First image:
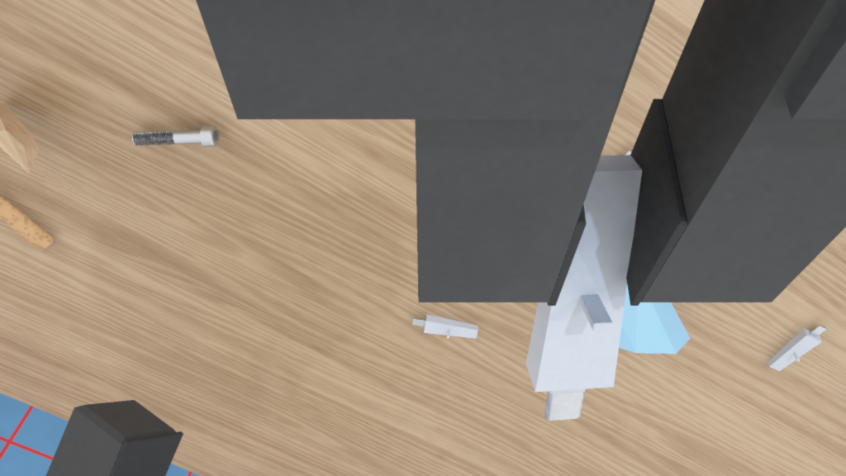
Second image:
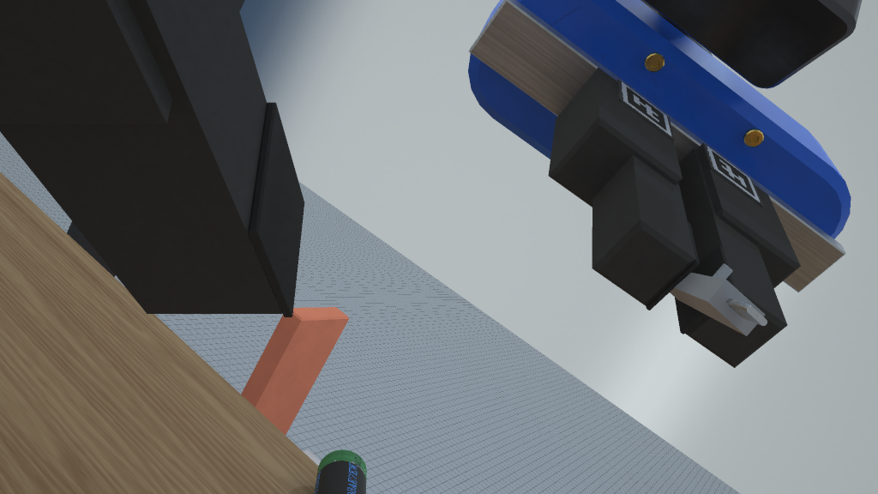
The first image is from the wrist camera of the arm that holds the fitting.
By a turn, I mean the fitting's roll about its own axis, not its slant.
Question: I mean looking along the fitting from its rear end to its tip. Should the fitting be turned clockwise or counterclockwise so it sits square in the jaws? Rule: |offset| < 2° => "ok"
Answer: Clockwise
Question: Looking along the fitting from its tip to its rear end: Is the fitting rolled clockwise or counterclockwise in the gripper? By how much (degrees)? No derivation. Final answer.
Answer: Clockwise, 6°
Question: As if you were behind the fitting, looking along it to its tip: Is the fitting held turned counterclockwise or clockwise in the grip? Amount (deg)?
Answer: Counterclockwise, 6°
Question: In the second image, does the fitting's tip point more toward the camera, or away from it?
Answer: Toward
